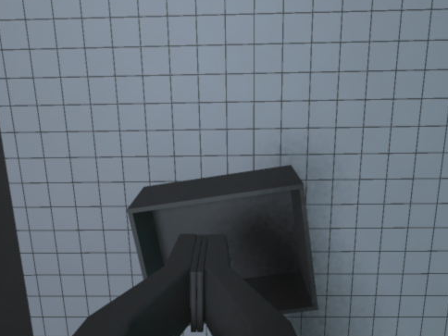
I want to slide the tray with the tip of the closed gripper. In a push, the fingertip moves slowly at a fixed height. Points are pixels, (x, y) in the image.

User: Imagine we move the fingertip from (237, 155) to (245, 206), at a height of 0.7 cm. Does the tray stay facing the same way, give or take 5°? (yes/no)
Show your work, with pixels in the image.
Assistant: In the image, it goes mostly down.
The center of mass is at (225, 240). Projected to the push's height, it's at (225, 233).
The push's line passes right of the center of mass.
Pushing down, right of the center of mass, turns it clockwise.
Answer: no
